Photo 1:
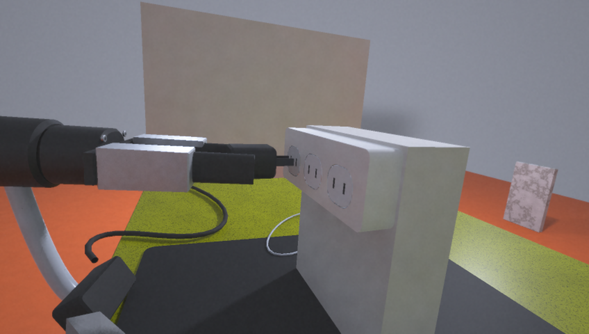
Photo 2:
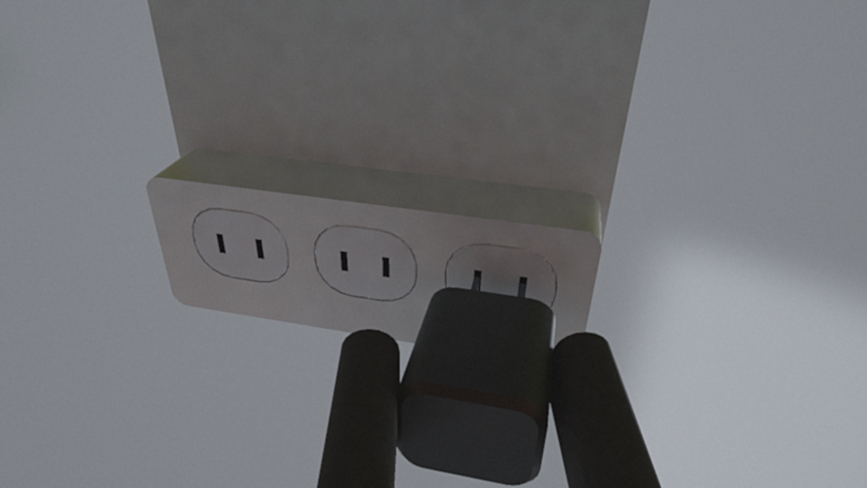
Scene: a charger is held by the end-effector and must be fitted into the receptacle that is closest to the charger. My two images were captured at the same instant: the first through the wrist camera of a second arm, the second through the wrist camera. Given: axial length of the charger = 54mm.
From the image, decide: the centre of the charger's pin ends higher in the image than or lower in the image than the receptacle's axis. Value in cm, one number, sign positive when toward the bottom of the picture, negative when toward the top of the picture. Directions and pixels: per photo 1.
-0.03
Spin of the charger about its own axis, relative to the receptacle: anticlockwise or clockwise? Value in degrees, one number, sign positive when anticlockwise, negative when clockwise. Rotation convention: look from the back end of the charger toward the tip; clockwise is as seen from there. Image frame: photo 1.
0
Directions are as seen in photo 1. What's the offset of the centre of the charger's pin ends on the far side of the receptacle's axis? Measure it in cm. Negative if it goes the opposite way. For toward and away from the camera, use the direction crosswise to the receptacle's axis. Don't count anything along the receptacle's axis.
0.00
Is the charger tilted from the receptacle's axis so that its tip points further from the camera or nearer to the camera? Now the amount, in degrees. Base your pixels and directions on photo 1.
0 degrees
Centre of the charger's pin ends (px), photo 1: (291, 160)
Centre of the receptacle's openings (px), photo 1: (293, 160)
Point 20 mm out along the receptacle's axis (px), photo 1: (271, 161)
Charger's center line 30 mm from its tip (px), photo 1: (257, 160)
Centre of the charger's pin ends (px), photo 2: (499, 288)
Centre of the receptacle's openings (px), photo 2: (499, 283)
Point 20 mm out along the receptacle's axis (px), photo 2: (490, 328)
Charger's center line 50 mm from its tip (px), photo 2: (469, 427)
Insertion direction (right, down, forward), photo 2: [0.22, -0.51, 0.83]
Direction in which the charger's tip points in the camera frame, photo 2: [0.22, -0.51, 0.83]
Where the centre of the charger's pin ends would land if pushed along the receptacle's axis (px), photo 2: (499, 284)
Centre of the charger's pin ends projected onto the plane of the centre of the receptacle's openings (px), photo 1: (293, 160)
